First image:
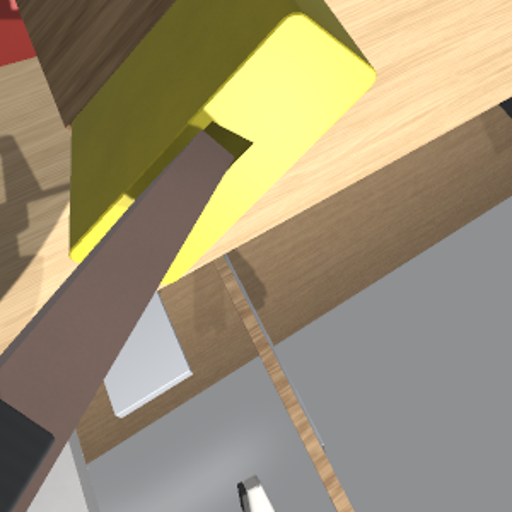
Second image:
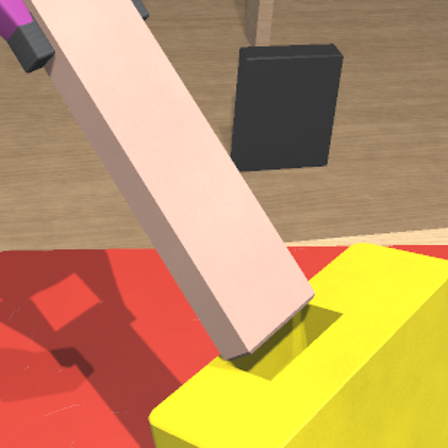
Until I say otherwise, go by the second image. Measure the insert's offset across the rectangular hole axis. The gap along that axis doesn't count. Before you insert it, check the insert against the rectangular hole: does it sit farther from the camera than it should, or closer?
Farther
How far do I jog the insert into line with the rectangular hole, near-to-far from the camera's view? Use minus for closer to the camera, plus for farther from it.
-1.4 mm
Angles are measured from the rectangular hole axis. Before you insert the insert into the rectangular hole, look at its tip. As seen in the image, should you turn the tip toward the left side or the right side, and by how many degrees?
The left side, 22.5 degrees
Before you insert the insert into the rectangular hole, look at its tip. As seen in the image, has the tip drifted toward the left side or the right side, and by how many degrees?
The right side, 22.5 degrees
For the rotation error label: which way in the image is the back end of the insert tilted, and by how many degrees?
Left, 22.5°
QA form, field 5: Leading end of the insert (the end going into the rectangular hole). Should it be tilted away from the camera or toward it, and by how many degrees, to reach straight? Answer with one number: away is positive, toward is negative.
21.1°
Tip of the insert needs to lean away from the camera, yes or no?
Yes
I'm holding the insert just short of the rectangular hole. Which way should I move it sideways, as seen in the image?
Right.
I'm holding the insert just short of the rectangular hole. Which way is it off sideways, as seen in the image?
Left.
